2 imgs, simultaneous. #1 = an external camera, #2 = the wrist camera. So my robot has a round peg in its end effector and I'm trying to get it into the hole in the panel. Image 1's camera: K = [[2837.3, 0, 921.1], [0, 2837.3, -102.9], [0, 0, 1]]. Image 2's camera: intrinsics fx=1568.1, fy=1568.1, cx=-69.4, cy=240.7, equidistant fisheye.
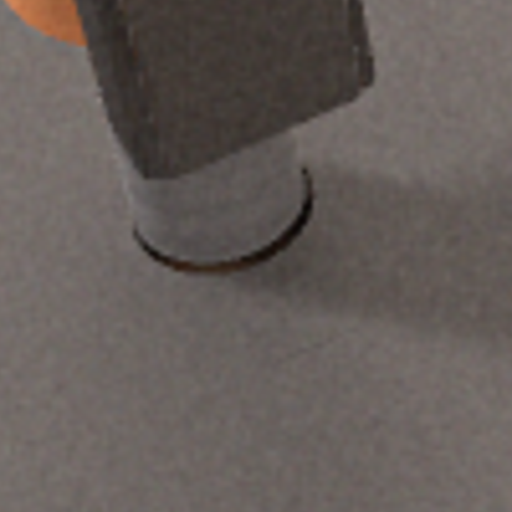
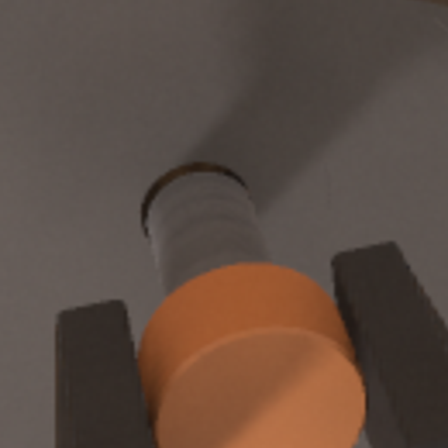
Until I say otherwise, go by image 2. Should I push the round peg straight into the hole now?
Yes. It's lined up and straight, so guide it straight in.
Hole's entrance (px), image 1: (223, 206)
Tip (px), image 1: (219, 197)
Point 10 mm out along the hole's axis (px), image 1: (203, 124)
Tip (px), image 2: (200, 218)
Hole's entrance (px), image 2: (196, 212)
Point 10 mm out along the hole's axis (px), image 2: (208, 252)
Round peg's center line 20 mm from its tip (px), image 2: (227, 304)
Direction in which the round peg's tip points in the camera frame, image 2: [-0.02, -0.52, 0.85]
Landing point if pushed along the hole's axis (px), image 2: (198, 213)
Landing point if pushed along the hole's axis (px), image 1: (222, 209)
